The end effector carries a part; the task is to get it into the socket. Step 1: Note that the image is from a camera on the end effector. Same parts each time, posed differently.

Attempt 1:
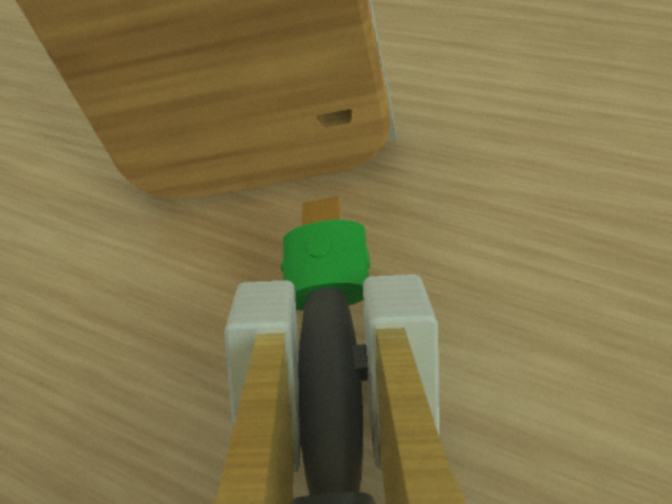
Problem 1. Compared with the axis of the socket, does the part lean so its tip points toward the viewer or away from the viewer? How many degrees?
0°
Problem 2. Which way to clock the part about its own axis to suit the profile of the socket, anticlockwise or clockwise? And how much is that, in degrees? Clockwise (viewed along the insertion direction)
1° clockwise

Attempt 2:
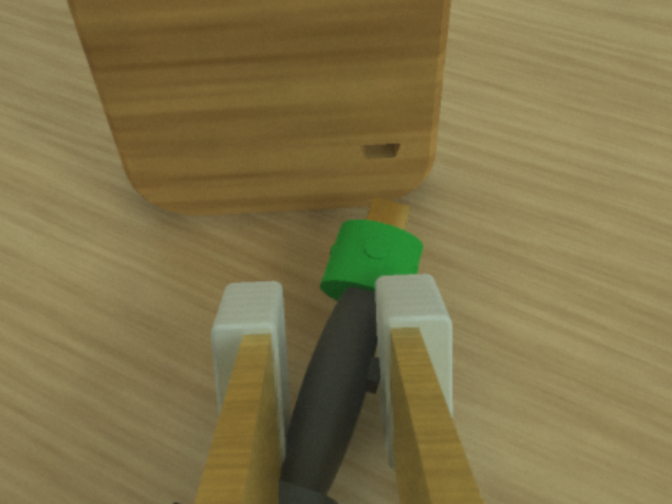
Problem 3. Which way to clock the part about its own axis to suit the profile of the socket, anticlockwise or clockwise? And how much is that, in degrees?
6° anticlockwise
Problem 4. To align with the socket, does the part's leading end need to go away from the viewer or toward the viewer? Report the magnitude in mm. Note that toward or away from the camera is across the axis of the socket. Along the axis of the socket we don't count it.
3.4 mm toward

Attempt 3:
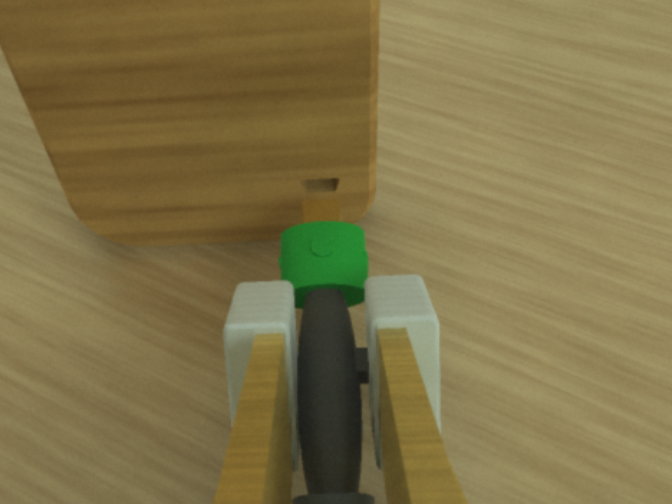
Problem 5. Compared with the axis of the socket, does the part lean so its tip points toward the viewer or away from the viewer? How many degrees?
0°
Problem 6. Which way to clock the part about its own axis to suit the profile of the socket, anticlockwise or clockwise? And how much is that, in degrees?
0°
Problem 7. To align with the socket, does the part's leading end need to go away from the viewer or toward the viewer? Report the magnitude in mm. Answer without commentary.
0.0 mm
